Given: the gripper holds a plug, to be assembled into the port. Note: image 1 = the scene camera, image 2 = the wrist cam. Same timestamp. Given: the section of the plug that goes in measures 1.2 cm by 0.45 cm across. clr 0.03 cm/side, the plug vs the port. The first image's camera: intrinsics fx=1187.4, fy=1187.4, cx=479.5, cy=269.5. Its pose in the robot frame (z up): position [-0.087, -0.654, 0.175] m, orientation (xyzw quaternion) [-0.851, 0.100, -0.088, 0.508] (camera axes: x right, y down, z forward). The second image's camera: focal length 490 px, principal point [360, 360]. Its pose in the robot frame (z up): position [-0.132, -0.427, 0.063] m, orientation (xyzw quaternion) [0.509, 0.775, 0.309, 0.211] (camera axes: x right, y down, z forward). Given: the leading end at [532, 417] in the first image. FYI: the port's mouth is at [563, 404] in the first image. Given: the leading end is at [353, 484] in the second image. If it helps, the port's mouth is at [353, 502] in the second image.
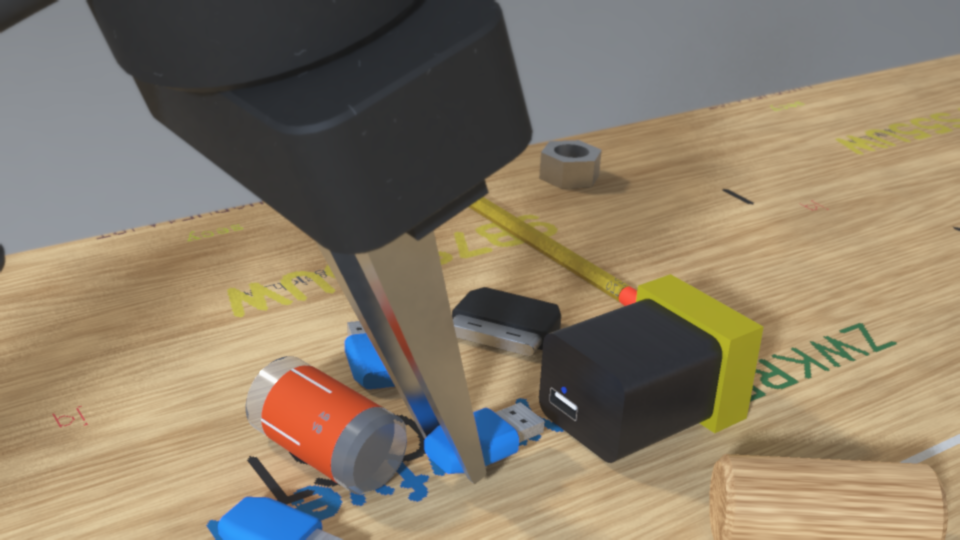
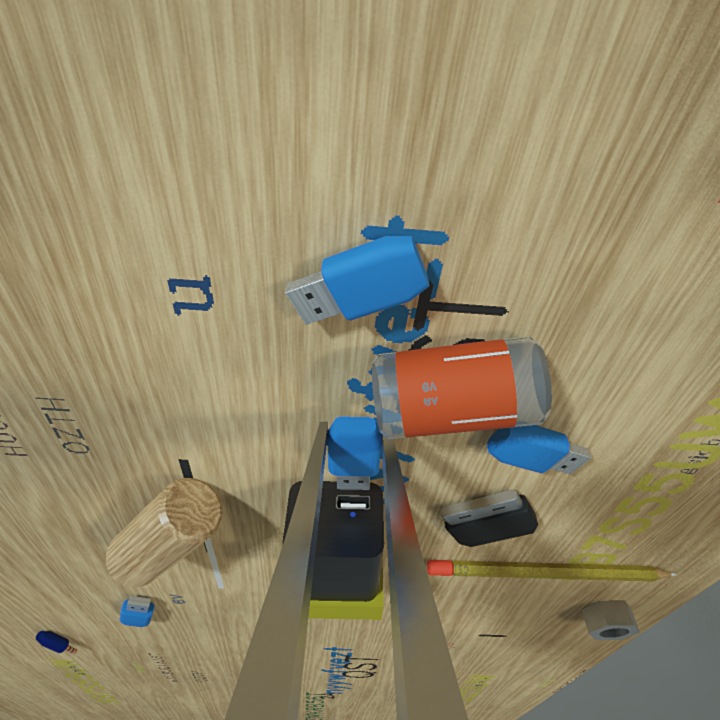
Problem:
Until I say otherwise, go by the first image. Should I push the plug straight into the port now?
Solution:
Yes. It's lined up and straight, so push it straight in.
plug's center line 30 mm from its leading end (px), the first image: [453, 449]
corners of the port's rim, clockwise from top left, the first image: [551, 387], [577, 406], [575, 420], [549, 401]
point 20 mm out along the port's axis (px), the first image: [513, 424]
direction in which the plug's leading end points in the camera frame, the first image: [0.80, -0.25, 0.55]
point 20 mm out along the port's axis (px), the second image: [354, 473]
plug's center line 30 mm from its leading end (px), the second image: [354, 435]
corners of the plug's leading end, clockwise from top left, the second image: [337, 479], [369, 479], [369, 490], [337, 489]
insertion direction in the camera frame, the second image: [-0.02, 0.72, 0.69]
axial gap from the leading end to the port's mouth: 13 mm
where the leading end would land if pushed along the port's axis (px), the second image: [352, 502]
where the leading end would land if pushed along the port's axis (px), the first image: [563, 404]

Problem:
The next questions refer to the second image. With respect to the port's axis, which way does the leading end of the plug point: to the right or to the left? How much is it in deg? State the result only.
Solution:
right, 0.1°
